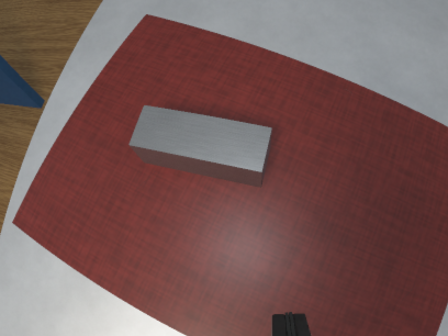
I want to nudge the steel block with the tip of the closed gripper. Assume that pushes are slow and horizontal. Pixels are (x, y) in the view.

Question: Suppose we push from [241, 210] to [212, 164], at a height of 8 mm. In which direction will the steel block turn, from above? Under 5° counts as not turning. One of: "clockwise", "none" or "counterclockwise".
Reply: counterclockwise
